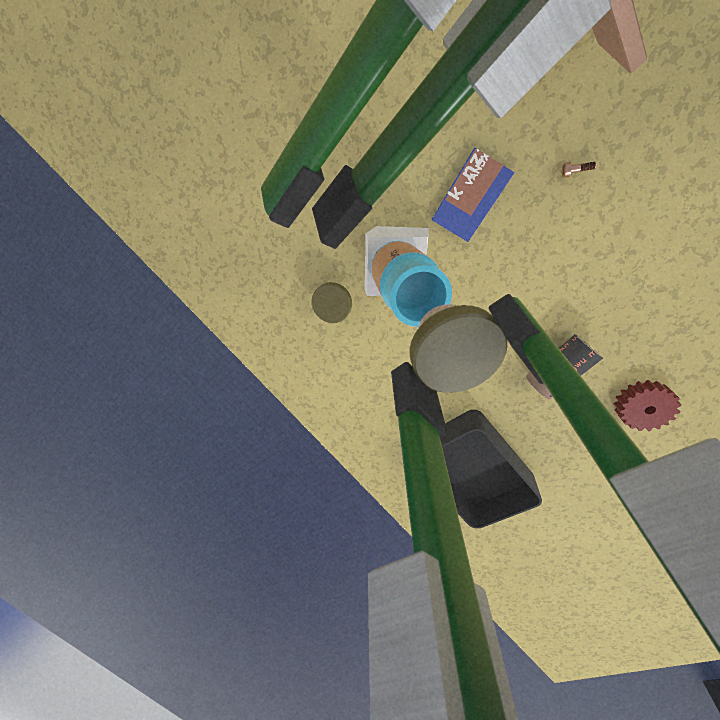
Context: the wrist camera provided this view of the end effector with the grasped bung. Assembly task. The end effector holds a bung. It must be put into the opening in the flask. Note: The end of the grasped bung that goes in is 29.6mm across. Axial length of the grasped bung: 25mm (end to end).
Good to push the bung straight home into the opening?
Not yet. Tilt the bung's tail end 9 degrees toward the top of the picture, pivoting on its leading end. Shift the bung 1 mm to the left and 3 mm toward the top of the picture. Then push it straight in.
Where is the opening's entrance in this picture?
[421, 297]
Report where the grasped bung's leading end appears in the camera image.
[443, 328]
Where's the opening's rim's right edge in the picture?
[446, 296]
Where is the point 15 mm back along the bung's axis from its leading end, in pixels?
[453, 344]
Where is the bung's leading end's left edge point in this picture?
[417, 329]
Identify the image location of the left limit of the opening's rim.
[396, 298]
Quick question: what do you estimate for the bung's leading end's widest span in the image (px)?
55
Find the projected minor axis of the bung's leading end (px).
43
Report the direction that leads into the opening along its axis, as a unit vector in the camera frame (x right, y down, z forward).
[-0.08, -0.44, 0.89]
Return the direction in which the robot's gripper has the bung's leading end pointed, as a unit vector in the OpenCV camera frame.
[-0.10, -0.57, 0.81]
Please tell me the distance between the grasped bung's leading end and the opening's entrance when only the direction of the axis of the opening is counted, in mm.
41
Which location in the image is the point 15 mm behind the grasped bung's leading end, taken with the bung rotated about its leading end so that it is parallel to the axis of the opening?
[453, 340]
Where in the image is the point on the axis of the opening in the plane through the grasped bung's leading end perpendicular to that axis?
[441, 321]
